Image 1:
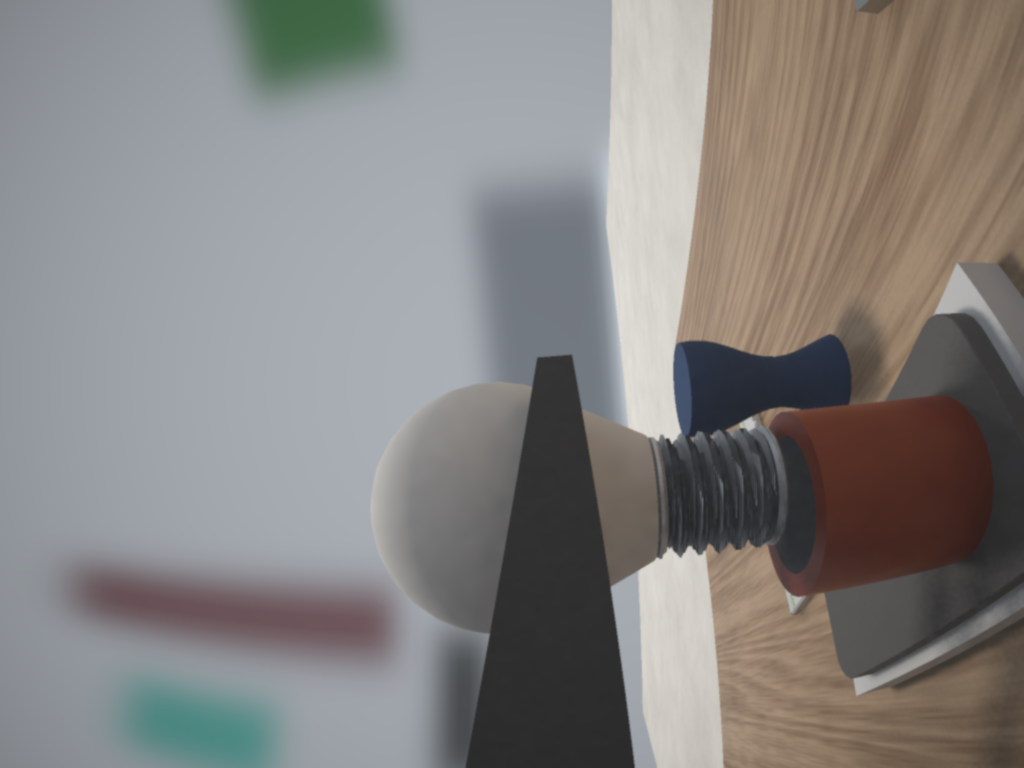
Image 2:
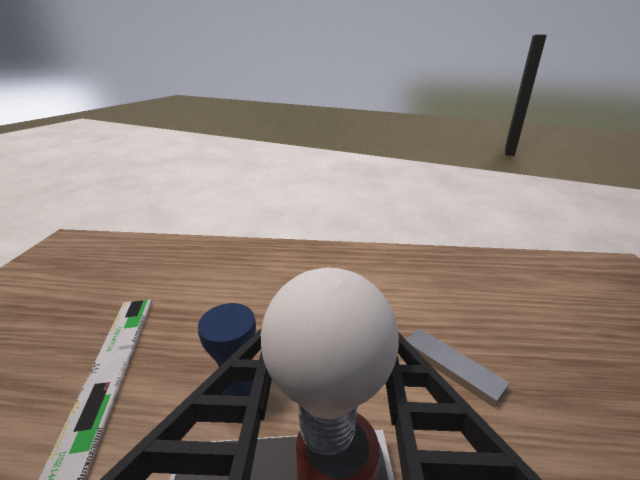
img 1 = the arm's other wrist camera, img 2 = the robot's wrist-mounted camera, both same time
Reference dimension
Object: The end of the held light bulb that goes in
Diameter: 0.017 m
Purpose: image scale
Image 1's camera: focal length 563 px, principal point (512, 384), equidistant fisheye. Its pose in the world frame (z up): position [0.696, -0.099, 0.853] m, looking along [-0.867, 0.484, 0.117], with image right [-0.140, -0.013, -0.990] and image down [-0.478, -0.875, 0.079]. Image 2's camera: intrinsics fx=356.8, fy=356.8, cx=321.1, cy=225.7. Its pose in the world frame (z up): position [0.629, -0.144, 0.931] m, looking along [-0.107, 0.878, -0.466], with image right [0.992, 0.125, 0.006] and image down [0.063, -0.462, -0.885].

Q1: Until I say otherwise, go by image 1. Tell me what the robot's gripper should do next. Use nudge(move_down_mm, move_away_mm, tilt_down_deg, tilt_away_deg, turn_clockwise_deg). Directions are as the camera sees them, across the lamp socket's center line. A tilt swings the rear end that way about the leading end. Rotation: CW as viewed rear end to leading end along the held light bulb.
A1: nudge(2.9, -4.4, 0, 0, 0)

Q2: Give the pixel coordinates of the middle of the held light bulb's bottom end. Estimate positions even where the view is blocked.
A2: (769, 485)

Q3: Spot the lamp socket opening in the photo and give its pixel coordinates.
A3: (789, 504)

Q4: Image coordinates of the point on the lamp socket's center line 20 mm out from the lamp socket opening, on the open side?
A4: (639, 521)

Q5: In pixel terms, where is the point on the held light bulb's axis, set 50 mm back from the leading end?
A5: (409, 511)

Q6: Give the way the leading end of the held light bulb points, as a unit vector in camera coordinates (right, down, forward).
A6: [0.99, -0.08, -0.12]

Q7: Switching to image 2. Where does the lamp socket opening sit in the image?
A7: (337, 444)

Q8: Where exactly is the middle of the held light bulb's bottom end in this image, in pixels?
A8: (327, 428)

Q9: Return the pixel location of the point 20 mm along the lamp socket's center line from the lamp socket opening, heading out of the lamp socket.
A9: (339, 399)

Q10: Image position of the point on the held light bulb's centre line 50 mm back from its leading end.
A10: (330, 296)

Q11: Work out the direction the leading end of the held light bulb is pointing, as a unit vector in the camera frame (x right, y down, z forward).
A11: [-0.01, 0.88, 0.47]

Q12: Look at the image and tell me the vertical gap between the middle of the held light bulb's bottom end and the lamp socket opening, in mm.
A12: 1.0 mm

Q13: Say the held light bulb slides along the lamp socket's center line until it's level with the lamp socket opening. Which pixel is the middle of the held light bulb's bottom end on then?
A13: (327, 430)

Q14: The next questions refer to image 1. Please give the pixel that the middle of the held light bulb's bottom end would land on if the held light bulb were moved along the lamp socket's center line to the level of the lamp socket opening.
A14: (776, 484)
